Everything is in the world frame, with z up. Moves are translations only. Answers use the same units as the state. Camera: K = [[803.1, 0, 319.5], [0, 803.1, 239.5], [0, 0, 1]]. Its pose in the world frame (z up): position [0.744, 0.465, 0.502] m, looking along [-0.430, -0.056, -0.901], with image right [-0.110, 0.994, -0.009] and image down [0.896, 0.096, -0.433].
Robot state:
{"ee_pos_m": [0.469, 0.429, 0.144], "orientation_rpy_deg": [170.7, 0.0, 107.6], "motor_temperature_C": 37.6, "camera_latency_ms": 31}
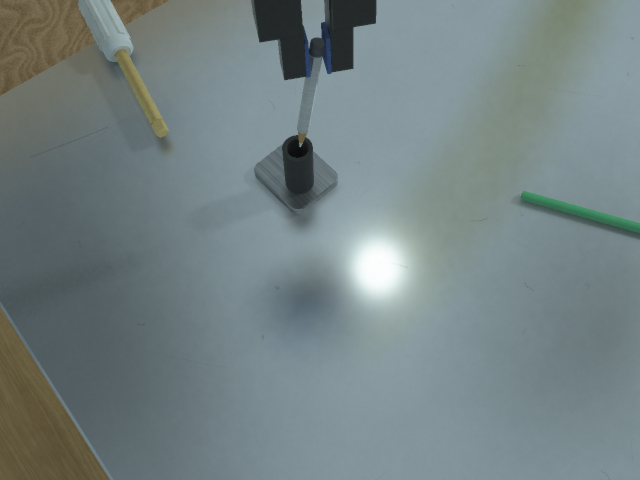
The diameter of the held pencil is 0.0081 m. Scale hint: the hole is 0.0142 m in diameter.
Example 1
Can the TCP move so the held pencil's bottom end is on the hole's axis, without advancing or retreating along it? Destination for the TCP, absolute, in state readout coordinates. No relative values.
[0.456, 0.425, 0.144]
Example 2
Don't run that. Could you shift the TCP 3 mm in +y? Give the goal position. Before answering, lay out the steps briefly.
Now at [0.469, 0.429, 0.144]
Move by [0.000, 0.003, 0.000]
x: 0.469 + 0.000 = 0.469
y: 0.429 + 0.003 = 0.432
z: 0.144 + 0.000 = 0.144
Answer: [0.469, 0.432, 0.144]
